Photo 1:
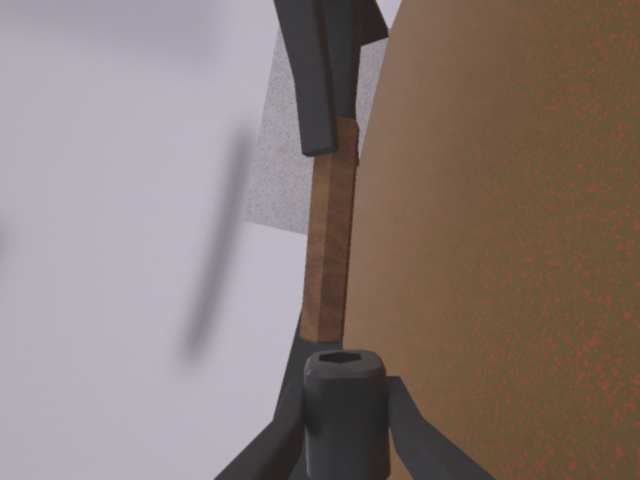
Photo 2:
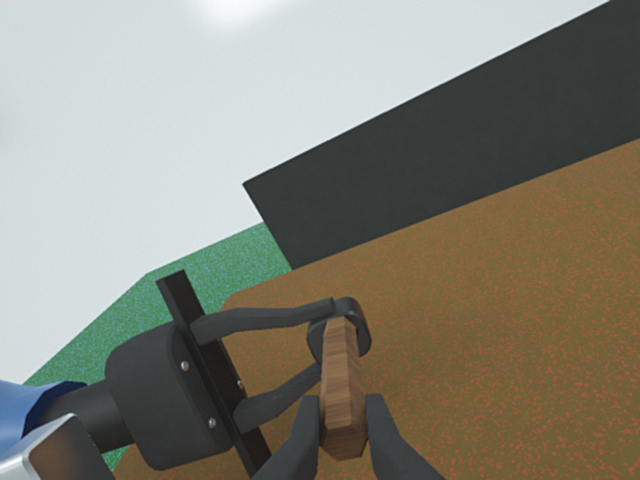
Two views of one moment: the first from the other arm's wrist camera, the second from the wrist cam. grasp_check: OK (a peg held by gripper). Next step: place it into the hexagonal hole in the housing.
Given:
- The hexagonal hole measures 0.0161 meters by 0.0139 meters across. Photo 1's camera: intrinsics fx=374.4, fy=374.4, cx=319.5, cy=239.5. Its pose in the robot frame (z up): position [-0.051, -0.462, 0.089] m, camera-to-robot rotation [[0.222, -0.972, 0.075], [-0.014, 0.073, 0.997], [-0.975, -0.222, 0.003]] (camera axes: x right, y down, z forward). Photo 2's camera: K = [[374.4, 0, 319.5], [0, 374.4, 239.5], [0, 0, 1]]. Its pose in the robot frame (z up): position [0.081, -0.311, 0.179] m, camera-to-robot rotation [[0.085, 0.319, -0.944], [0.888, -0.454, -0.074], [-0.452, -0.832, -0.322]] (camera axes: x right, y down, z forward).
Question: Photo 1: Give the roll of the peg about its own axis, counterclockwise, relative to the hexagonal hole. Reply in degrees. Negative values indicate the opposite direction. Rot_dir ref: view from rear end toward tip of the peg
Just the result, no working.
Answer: -9
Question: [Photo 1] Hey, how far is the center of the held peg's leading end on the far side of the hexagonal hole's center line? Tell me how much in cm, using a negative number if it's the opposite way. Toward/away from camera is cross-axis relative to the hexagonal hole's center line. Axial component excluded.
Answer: 0.02
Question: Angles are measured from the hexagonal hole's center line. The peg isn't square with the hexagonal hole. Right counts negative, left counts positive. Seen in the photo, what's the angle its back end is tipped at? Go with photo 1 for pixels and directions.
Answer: -7°
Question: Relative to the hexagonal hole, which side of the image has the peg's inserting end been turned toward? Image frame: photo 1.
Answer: Left
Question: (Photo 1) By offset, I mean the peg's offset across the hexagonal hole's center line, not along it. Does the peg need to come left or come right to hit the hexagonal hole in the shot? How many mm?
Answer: Right, 5.8 mm
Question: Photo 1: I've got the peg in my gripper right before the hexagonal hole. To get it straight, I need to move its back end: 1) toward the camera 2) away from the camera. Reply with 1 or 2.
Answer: 2
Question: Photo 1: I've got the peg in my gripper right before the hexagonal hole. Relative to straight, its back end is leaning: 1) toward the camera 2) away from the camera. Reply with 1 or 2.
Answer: 1
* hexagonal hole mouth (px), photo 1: x=340, y=357
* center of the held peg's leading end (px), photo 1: x=321, y=339
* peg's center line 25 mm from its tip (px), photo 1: x=327, y=264
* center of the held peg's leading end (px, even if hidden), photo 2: x=339, y=329
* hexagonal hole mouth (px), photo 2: x=343, y=336
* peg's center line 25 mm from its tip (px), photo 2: x=340, y=357
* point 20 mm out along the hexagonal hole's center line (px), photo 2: x=345, y=352
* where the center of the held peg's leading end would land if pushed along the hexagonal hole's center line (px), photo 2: x=339, y=325
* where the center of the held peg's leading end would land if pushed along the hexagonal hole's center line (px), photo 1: x=322, y=357
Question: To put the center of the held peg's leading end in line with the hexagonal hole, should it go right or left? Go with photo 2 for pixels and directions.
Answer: right
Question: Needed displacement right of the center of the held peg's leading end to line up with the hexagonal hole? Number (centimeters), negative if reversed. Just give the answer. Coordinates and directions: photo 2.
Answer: 0.19
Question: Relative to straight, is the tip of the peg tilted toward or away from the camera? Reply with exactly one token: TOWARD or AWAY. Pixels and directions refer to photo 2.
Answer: TOWARD
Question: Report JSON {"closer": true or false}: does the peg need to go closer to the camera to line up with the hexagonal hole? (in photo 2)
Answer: {"closer": false}
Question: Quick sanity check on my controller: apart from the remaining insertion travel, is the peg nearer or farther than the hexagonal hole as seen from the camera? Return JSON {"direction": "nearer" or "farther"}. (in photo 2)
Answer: {"direction": "nearer"}
